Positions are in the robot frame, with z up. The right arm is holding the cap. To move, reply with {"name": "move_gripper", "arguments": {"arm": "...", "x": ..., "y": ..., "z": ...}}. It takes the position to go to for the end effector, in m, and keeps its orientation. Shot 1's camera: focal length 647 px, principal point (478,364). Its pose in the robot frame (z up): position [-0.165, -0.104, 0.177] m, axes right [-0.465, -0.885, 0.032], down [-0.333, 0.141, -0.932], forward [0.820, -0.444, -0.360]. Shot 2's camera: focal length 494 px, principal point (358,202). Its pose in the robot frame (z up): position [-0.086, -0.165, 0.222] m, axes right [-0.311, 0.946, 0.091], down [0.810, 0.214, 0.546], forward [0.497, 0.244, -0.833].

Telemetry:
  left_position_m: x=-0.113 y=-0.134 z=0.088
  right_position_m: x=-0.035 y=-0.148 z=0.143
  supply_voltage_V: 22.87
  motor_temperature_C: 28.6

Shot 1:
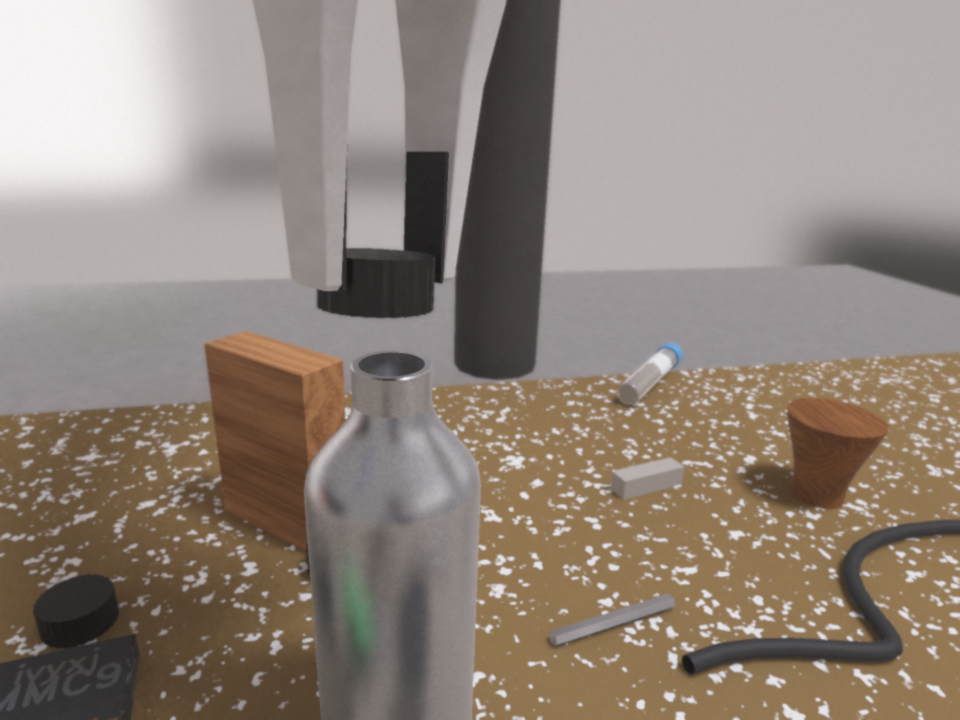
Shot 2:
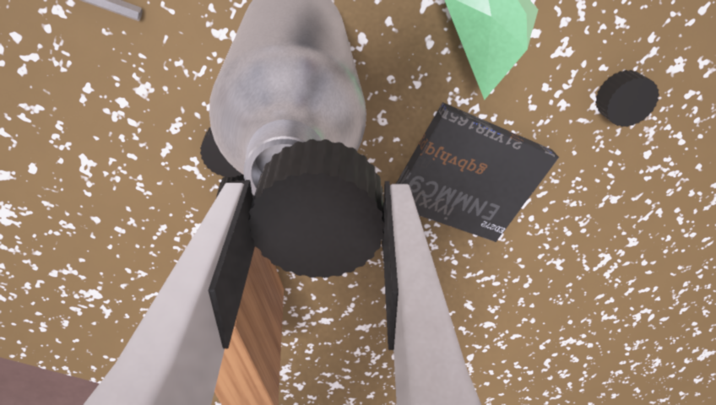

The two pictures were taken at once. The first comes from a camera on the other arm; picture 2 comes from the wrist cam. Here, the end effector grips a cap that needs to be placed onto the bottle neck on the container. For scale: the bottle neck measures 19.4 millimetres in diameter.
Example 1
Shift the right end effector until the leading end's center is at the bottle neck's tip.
{"name": "move_gripper", "arguments": {"arm": "right", "x": -0.028, "y": -0.154, "z": 0.126}}
